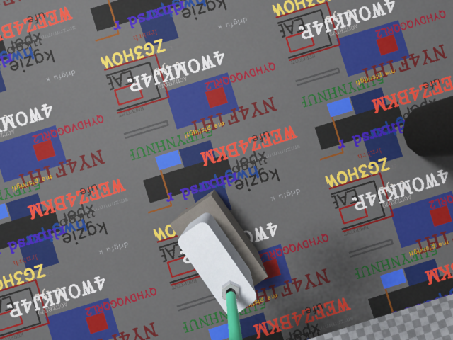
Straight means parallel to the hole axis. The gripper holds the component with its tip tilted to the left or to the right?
The tip is tilted to the left.

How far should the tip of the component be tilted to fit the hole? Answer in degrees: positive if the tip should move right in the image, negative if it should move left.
+2°
